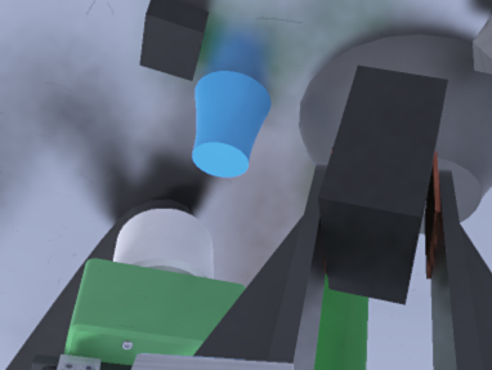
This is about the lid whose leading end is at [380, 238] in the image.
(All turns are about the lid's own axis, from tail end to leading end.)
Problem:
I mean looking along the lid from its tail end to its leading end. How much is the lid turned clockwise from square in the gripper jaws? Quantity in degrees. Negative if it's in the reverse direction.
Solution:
9.1
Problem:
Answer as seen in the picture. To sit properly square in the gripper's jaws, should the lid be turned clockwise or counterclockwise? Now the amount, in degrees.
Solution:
9.1 degrees counterclockwise
